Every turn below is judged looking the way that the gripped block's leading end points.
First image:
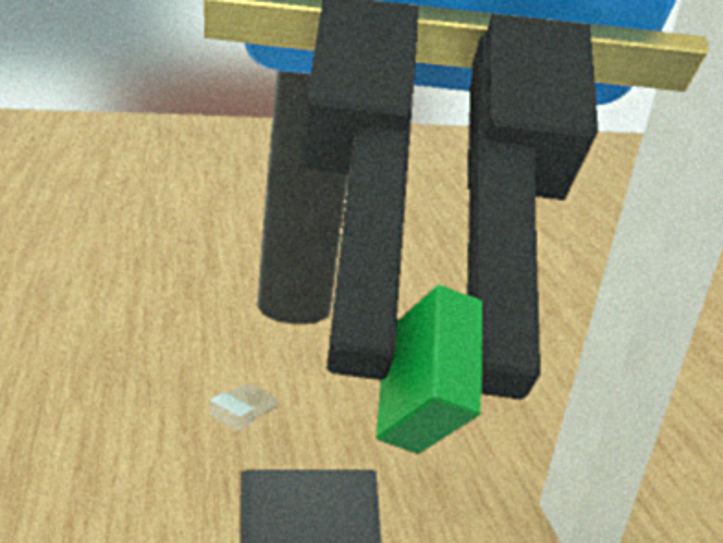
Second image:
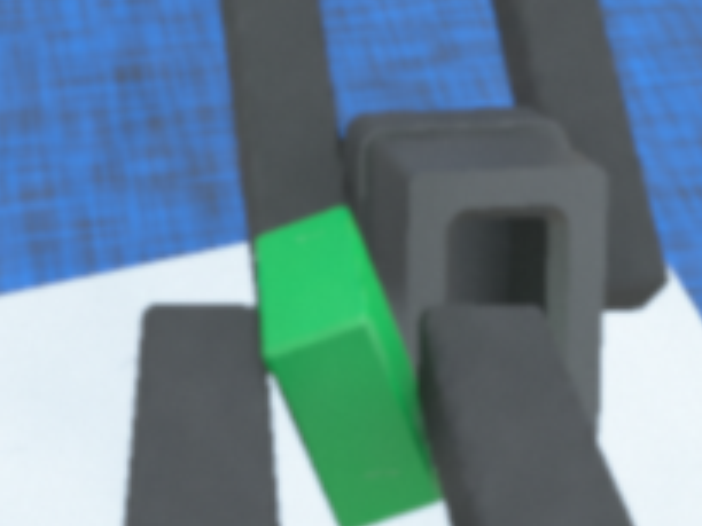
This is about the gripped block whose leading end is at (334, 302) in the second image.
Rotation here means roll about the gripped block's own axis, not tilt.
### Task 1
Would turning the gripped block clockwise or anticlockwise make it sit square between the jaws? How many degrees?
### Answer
Clockwise, 22°

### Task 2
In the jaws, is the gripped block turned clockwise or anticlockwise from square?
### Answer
Anticlockwise
